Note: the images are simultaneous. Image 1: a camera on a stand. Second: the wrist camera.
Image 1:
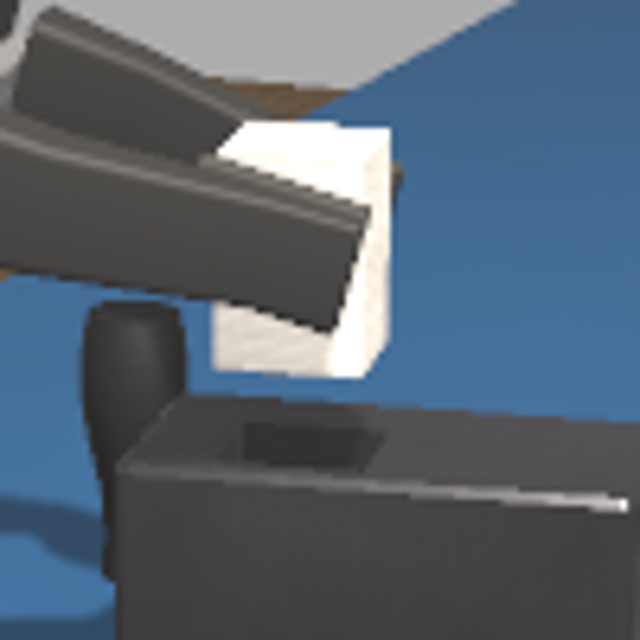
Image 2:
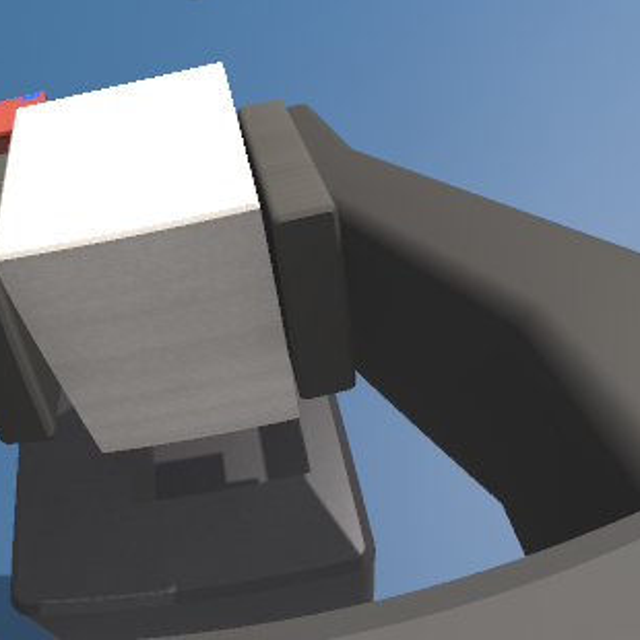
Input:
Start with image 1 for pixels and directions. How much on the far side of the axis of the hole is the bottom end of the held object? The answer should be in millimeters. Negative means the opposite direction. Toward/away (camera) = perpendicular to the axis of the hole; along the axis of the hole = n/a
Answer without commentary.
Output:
-0.1

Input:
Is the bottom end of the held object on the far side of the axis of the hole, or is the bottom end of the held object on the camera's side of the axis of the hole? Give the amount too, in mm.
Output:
camera's side, 0.1 mm

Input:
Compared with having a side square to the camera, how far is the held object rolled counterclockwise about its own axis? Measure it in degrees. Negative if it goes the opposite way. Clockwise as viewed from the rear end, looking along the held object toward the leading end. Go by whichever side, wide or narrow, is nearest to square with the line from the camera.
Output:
-11
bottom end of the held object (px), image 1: [302, 357]
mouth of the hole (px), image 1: [302, 446]
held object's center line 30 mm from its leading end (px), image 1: [305, 191]
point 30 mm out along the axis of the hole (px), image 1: [305, 283]
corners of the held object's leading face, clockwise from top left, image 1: [246, 335], [383, 344], [359, 379], [217, 369]
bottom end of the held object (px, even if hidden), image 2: [191, 361]
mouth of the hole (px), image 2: [210, 416]
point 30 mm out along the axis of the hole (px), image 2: [169, 301]
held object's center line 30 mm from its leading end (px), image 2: [139, 212]
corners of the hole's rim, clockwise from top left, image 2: [125, 365], [280, 334], [311, 472], [131, 503]
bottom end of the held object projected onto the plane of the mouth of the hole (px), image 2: [212, 418]
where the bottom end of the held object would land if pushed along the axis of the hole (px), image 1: [300, 446]

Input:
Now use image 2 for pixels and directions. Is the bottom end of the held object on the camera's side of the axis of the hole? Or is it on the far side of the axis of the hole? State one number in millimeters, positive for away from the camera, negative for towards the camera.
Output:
-0.4
